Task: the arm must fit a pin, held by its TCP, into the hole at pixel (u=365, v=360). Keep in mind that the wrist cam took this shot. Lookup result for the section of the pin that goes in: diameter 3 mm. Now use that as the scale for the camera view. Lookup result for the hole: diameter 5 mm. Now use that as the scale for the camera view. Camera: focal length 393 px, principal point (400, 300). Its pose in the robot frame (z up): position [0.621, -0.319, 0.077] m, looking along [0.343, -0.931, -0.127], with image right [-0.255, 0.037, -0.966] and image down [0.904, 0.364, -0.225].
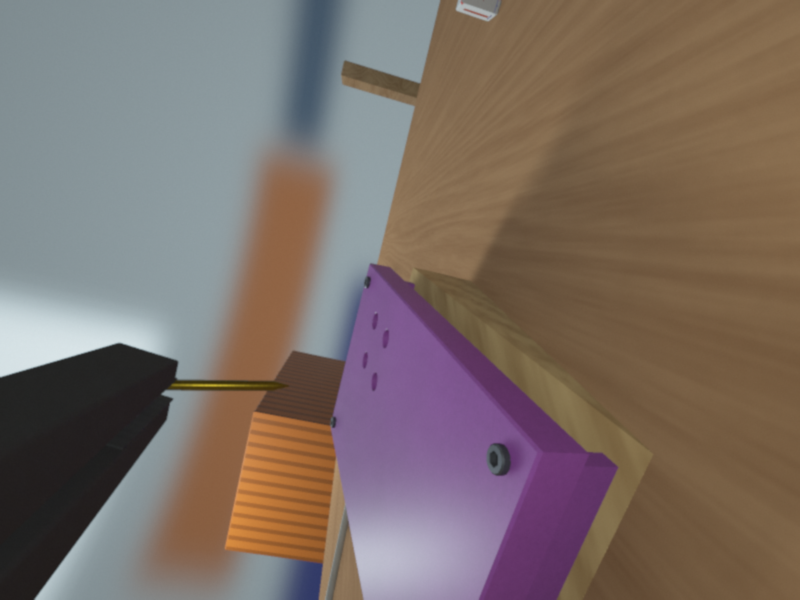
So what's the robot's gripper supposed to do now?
Tilt the pin's back end 4.4 degrees toward the top of the picture and 2.5 degrees toward the viewer, pivoting on its tip. Shift the pin 0.97 cm toward the top of the picture and 0.53 cm toward the viewer. Then slide it straight in.
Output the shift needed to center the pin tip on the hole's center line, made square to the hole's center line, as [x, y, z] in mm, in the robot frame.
[-11.0, -0.9, -0.1]
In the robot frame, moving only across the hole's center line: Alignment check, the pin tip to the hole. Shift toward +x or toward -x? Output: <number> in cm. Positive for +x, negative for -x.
-1.10
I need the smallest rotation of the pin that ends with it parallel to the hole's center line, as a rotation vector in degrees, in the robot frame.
[0, -5, 1]
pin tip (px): (289, 385)
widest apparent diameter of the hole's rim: 17 px
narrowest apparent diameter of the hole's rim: 5 px
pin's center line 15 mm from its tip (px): (234, 385)
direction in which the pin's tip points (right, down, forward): [0.95, 0.08, 0.31]
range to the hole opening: 12.2 cm
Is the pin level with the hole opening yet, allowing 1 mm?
no
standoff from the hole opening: 2.07 cm
